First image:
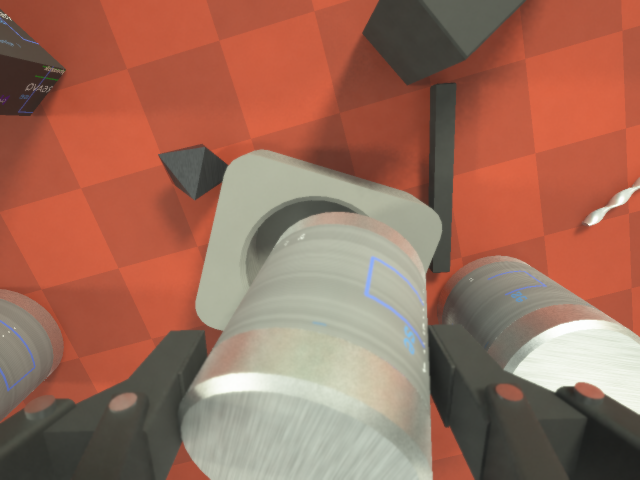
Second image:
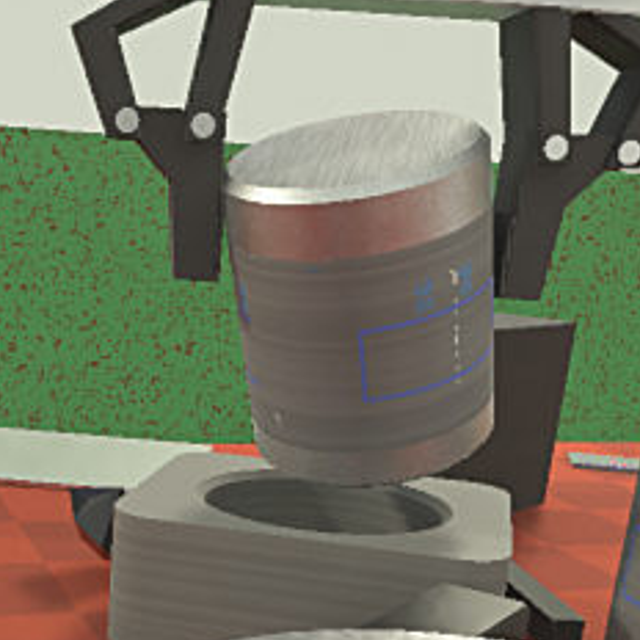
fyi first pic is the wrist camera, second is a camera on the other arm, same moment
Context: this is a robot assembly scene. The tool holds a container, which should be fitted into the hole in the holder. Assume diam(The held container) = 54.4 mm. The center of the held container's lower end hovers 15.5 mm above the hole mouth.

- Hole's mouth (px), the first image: [315, 270]
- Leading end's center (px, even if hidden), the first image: [345, 277]
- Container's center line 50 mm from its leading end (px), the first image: [311, 406]
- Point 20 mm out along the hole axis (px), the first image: [316, 292]
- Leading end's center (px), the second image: [372, 432]
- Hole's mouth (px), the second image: [322, 498]
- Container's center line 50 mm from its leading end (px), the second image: [356, 219]
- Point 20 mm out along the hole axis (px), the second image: [332, 413]
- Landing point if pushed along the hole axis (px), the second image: [364, 497]
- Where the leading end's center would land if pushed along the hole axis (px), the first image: [342, 261]
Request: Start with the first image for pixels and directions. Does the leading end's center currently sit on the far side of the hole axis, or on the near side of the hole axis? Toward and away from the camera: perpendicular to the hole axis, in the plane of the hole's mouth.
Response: Near side
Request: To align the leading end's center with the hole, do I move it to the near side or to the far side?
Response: Far side
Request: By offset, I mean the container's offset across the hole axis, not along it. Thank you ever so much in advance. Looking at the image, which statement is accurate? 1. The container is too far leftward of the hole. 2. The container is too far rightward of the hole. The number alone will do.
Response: 2
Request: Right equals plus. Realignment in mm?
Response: -11 mm
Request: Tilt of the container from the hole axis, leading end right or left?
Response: Right
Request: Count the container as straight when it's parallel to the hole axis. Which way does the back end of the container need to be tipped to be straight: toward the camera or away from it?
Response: The back end needs to be tipped toward the camera.
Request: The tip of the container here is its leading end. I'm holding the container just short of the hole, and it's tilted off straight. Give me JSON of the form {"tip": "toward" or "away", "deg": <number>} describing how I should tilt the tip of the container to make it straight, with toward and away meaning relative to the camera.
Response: {"tip": "away", "deg": 14}
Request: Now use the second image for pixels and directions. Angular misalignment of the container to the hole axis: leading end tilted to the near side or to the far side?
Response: Far side
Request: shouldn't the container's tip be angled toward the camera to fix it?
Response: yes
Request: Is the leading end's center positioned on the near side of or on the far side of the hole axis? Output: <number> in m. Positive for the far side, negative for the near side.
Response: 0.006
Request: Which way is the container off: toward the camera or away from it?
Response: Away from the camera, 6 mm.
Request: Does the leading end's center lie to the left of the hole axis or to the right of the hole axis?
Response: Right
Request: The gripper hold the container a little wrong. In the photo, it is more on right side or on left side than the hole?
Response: Right side
